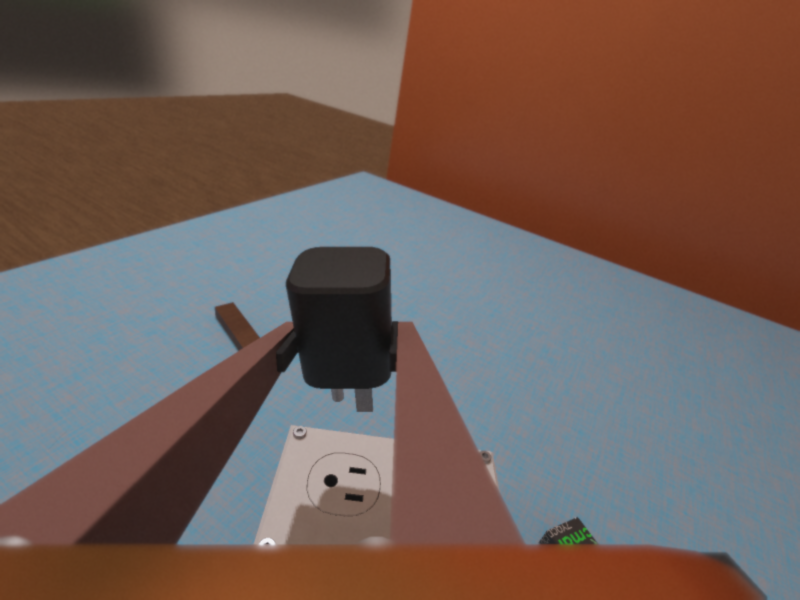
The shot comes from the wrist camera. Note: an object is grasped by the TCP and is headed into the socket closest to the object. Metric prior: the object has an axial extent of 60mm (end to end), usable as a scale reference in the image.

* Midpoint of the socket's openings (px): [344, 482]
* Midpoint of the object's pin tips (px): [353, 398]
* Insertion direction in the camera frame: [-0.16, 0.82, 0.55]
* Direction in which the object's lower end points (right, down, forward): [0.01, 0.83, 0.56]
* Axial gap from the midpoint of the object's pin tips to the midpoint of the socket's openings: 43.8 mm
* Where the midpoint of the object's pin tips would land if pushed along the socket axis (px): [343, 465]
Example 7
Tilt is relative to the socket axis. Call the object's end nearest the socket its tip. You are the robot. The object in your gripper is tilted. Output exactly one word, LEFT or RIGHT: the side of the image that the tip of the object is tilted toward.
RIGHT
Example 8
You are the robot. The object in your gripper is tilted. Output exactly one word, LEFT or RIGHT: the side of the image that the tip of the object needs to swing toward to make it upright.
LEFT
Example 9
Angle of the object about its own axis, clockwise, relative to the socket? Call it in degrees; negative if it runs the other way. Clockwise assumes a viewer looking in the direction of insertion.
-1.7
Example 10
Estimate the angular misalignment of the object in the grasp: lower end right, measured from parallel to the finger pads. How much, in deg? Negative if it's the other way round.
0.0
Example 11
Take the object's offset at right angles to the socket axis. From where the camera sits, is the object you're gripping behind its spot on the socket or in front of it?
Behind
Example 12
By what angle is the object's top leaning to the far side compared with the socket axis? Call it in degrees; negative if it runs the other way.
-0.4
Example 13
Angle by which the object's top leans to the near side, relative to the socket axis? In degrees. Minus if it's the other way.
0.4
